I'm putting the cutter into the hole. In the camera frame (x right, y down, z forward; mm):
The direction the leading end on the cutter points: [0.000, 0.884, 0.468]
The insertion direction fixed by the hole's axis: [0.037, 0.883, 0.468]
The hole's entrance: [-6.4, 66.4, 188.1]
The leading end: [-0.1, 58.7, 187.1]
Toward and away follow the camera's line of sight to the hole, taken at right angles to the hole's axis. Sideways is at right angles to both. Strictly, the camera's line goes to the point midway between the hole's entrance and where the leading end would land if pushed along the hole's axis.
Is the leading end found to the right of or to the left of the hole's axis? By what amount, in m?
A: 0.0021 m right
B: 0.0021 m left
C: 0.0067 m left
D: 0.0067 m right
D

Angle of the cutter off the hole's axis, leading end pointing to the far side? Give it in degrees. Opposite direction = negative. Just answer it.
0

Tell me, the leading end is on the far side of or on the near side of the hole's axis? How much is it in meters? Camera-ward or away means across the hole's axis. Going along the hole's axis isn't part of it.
far side, 0.0023 m
